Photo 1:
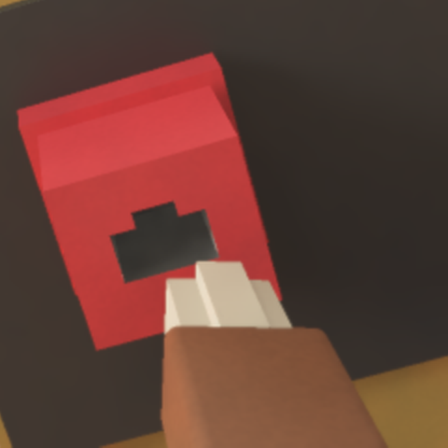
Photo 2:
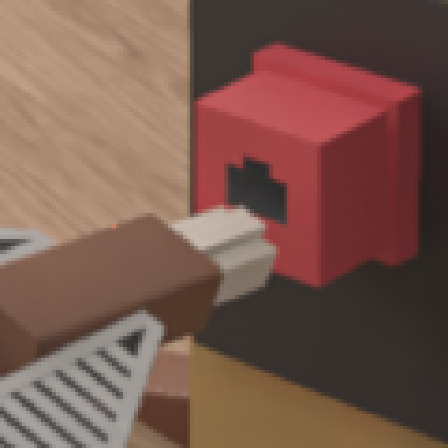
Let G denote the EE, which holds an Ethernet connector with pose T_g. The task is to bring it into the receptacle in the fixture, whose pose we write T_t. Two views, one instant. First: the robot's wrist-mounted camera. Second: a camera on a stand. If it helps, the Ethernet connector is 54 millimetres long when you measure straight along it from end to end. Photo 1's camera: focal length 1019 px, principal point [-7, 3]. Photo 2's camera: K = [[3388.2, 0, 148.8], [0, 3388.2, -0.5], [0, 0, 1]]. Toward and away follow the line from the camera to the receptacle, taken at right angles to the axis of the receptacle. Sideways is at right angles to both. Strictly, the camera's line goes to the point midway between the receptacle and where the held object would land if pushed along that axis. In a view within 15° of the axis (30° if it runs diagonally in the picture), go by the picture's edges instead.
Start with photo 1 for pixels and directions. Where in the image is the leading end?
[216, 305]
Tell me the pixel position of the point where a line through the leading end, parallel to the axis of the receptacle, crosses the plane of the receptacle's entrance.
[203, 270]
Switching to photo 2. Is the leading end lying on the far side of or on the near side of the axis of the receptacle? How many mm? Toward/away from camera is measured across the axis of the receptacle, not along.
0 mm
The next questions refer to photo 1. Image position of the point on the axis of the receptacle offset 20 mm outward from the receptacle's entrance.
[195, 347]
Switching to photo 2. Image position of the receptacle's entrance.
[256, 194]
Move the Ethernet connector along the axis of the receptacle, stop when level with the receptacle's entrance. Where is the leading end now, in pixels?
[275, 229]
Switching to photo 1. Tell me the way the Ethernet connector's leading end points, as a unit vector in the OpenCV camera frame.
[0.04, -0.19, 0.98]
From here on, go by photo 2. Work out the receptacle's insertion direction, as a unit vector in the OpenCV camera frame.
[0.66, -0.29, 0.69]
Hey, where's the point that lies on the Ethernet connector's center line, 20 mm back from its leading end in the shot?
[154, 279]
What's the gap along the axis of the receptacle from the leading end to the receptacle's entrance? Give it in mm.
7 mm
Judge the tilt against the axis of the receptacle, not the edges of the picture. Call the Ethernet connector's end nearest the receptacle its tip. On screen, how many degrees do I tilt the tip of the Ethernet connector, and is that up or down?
5°, up
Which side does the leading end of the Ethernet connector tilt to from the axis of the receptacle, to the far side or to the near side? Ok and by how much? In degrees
4° to the far side
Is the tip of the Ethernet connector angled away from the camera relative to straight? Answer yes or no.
yes
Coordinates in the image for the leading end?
[243, 245]
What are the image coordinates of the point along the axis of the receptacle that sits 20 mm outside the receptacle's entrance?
[168, 239]
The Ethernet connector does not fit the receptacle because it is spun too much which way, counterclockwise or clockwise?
clockwise
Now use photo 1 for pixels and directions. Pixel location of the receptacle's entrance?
[164, 246]
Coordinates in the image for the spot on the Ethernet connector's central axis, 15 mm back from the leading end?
[242, 376]
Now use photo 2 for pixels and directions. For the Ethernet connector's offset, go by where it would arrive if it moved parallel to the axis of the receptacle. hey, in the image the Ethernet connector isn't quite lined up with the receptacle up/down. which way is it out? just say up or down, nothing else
down
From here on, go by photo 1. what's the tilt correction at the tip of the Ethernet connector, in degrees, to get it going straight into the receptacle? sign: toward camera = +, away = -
+6°
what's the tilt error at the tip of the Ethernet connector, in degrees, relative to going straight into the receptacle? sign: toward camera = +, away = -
-6°
